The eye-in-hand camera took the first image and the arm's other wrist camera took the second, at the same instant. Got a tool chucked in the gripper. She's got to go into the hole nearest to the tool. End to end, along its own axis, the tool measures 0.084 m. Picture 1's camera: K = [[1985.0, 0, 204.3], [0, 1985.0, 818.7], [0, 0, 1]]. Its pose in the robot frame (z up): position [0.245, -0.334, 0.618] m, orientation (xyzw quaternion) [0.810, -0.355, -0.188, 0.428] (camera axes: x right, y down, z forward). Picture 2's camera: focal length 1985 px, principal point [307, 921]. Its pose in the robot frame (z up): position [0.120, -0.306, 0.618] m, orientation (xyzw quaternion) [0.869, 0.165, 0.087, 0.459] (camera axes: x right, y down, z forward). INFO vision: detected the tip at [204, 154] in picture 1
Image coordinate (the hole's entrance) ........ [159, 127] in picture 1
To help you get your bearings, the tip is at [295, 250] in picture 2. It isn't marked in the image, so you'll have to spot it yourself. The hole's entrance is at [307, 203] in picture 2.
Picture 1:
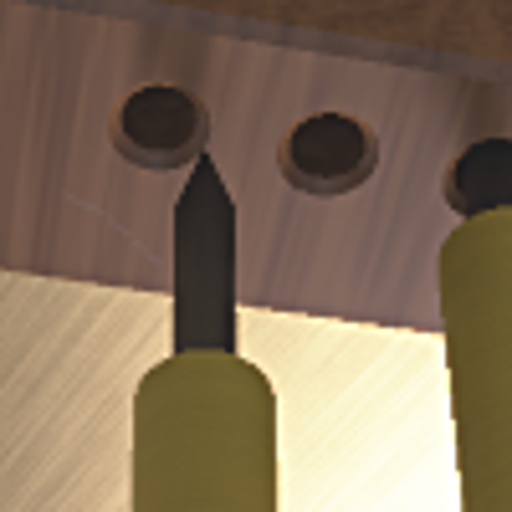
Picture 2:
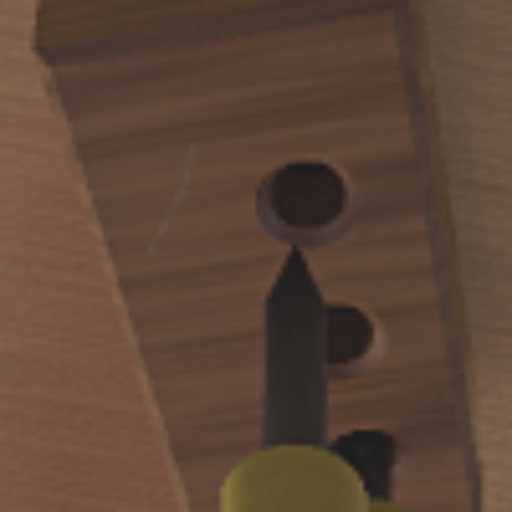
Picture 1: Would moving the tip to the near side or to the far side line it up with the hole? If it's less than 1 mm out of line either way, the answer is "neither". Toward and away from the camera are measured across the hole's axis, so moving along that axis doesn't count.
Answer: near side
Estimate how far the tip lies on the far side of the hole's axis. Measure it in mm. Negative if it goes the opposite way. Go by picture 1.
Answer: 2.7
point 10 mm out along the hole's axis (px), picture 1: [157, 200]
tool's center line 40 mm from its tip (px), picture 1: [204, 478]
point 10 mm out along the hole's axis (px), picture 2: [307, 276]
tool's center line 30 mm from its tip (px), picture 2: [293, 484]
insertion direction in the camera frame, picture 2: [0.00, -0.83, 0.56]
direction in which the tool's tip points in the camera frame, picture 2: [0.00, -0.83, 0.56]
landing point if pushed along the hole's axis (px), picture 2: [295, 249]
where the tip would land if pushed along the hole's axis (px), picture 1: [204, 153]
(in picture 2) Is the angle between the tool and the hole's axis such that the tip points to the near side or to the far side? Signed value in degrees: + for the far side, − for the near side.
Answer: 0
